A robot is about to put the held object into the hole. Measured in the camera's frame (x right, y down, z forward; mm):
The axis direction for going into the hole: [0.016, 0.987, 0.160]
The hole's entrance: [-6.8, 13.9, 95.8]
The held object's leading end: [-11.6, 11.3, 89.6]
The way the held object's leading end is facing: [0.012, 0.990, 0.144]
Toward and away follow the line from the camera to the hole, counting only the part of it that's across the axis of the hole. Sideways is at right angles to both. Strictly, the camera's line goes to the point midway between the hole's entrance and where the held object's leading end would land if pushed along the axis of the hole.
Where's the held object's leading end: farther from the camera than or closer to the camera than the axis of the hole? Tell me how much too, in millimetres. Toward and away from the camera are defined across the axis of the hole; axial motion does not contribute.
5.1 mm closer
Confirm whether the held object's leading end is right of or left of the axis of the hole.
Left
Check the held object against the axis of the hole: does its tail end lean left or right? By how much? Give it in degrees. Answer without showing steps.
0°
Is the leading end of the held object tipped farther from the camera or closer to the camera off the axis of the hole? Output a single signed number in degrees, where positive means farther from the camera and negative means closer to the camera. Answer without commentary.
-1
